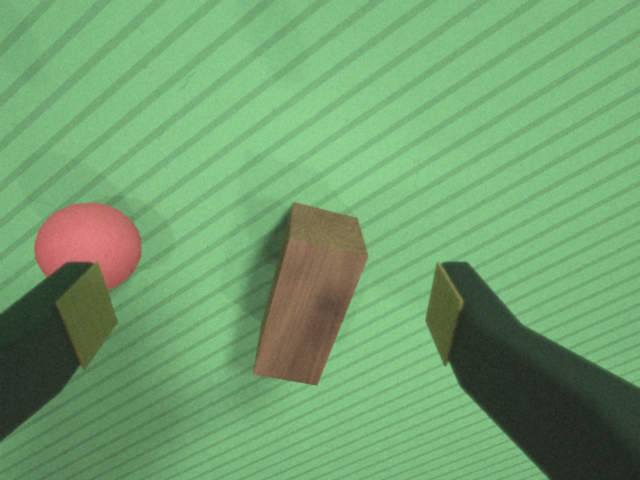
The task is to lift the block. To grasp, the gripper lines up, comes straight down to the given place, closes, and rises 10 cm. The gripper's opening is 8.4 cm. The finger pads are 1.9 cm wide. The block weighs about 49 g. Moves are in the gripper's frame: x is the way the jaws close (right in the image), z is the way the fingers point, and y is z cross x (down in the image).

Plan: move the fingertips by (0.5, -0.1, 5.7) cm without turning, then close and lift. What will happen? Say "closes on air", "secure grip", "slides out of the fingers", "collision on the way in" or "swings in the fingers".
slides out of the fingers
